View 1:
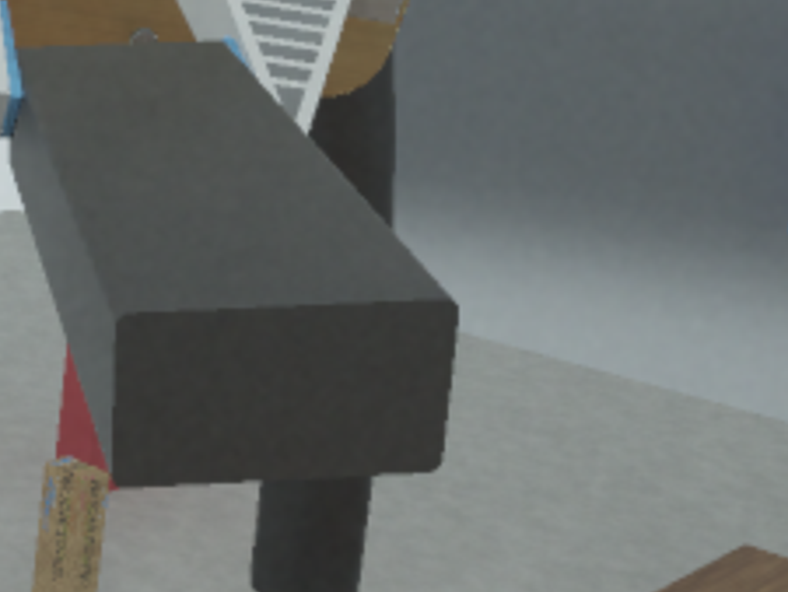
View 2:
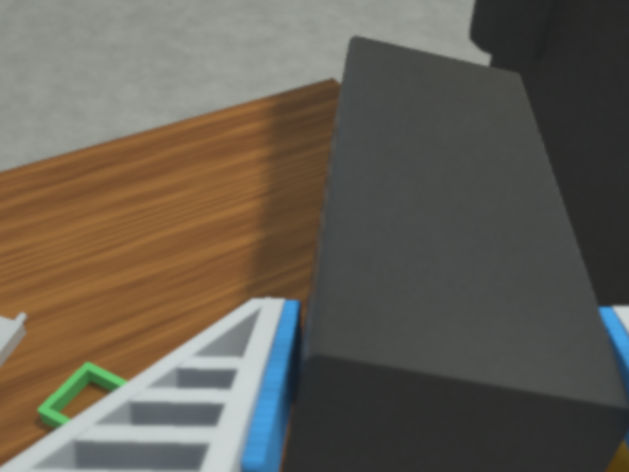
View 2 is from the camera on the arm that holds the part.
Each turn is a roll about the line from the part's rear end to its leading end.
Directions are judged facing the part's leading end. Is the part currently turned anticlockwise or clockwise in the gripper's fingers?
anticlockwise
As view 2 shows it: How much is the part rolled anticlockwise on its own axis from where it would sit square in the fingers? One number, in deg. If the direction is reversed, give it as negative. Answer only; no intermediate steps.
-11
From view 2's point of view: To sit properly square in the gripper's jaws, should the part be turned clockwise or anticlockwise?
anticlockwise
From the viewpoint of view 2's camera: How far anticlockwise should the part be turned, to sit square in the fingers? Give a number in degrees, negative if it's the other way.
11
